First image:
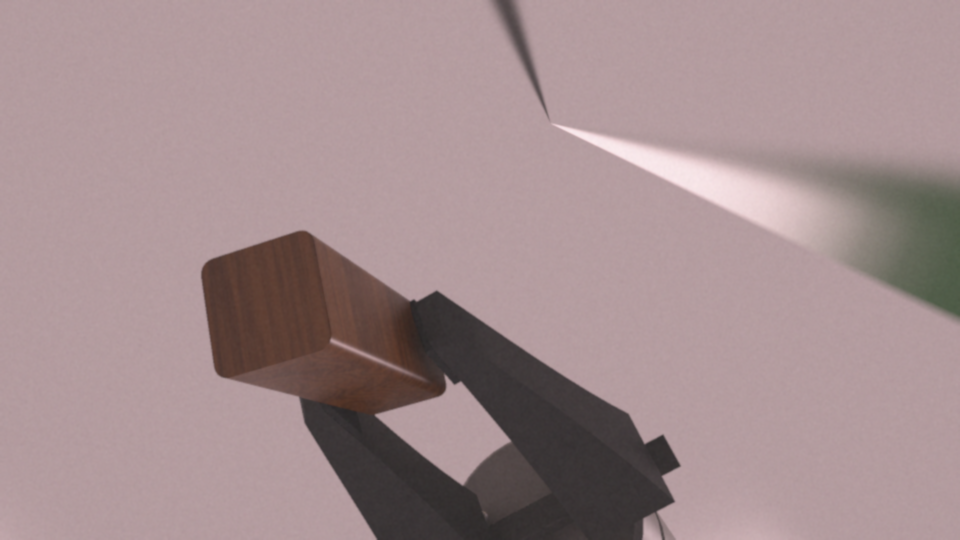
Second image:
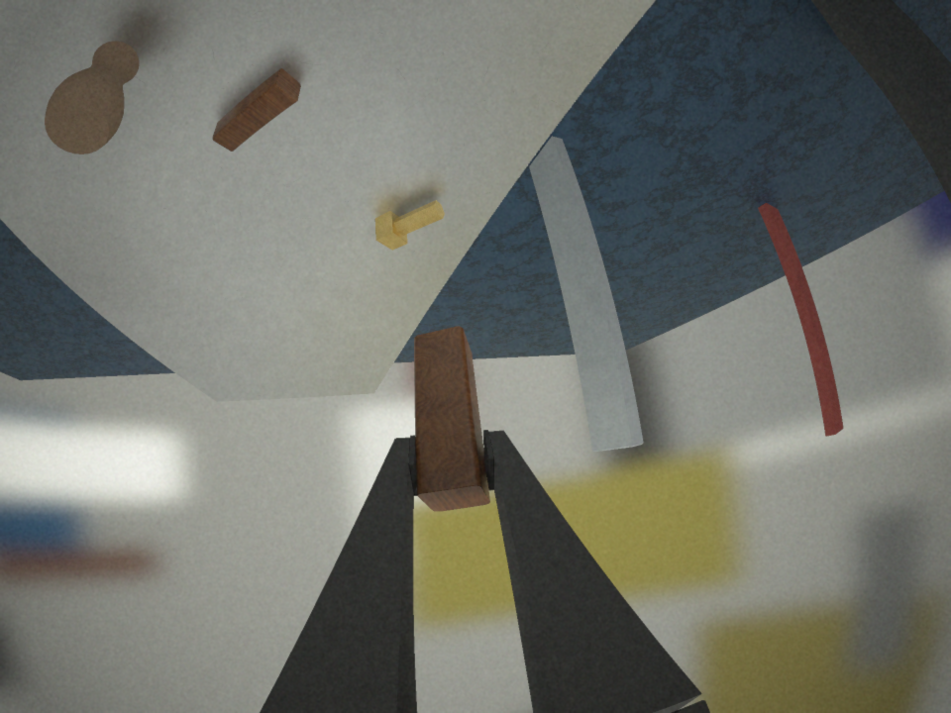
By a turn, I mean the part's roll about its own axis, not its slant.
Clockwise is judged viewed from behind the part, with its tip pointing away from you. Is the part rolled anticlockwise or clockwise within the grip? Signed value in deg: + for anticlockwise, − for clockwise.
13
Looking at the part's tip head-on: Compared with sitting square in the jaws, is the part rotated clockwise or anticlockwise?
clockwise
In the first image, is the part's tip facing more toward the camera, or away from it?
toward
